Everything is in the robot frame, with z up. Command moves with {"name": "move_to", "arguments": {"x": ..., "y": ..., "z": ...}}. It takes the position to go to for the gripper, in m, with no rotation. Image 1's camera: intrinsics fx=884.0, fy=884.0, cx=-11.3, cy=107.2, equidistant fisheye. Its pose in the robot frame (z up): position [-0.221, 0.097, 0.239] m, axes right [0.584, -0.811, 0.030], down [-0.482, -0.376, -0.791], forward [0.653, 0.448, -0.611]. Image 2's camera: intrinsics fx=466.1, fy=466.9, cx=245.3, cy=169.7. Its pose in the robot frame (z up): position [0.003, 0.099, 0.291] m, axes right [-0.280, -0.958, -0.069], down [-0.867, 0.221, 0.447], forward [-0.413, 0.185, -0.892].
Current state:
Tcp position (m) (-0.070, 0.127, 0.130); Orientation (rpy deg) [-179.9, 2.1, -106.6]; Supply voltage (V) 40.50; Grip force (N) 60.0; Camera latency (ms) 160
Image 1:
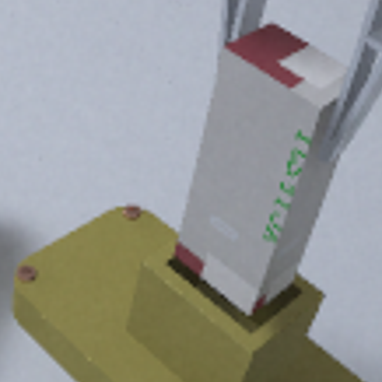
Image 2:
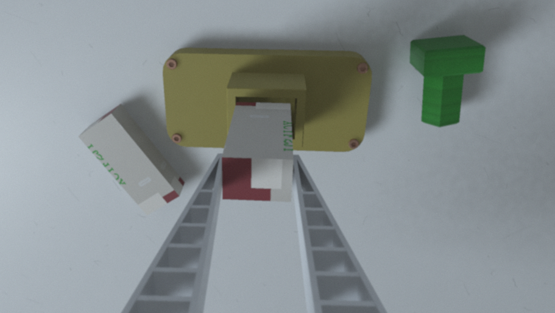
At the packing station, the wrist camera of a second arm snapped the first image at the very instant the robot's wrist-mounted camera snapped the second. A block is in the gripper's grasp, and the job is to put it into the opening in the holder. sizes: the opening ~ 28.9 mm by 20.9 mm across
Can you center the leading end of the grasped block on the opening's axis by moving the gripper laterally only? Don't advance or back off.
{"name": "move_to", "arguments": {"x": -0.070, "y": 0.126, "z": 0.130}}
